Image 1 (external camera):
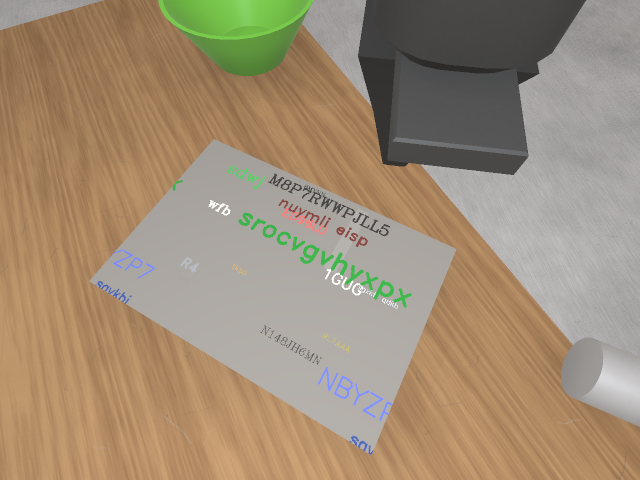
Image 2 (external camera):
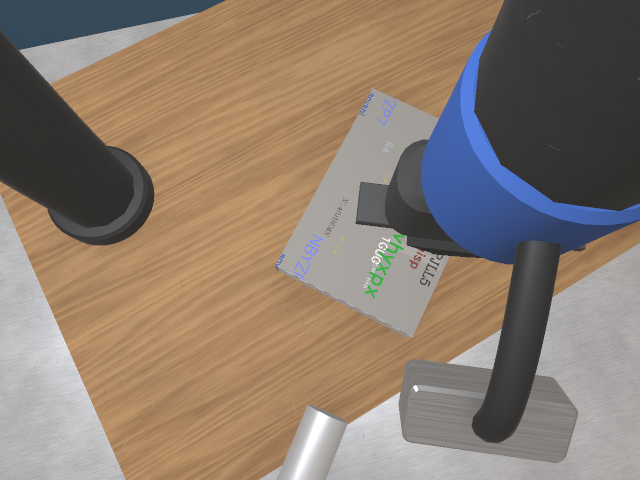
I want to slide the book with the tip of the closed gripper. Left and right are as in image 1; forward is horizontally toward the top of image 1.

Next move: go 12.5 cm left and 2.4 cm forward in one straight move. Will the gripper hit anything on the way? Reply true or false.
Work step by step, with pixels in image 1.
Path of the gripper's tip: (393, 160) to (118, 120)
Height above the table: 10.3 cm to 10.3 cm
Nothing is in the way.
Answer: false
